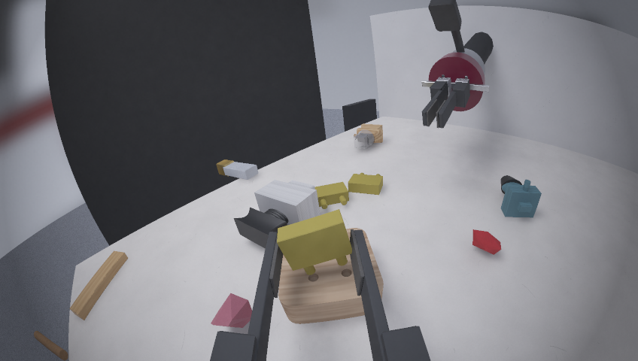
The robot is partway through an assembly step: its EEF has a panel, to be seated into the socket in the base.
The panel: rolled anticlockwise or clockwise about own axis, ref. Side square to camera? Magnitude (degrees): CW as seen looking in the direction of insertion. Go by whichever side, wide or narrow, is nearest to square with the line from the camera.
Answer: 9 degrees clockwise

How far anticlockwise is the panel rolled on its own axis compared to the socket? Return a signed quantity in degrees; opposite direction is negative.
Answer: +2

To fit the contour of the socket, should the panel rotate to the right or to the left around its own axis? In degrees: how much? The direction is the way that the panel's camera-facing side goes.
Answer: 2 degrees left

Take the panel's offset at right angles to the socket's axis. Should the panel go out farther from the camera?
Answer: No

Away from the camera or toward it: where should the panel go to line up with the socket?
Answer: Toward it

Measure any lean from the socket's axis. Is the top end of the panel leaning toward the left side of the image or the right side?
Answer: Left side

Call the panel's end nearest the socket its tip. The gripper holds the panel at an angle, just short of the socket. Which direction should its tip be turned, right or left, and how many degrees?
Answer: Left, 10 degrees

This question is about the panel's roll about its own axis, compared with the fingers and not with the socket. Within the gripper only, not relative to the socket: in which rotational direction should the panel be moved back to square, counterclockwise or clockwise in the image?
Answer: Clockwise

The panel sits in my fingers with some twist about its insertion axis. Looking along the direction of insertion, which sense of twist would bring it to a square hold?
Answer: Clockwise

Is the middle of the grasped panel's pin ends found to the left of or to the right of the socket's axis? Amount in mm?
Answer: 1.2 mm left

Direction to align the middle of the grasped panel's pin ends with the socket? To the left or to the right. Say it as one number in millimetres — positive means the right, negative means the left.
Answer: +1.2

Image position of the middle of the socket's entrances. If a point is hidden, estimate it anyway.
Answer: [330, 275]

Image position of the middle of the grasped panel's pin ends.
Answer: [326, 267]

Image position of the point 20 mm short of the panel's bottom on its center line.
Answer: [317, 245]

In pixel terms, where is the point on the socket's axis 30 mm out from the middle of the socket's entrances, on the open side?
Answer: [324, 241]

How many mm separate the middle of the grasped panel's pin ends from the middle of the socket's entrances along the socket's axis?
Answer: 3.4 mm

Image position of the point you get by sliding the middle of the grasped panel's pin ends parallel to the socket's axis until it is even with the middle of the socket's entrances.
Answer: [327, 270]

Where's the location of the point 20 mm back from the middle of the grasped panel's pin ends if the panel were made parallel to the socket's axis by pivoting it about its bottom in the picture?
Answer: [323, 244]
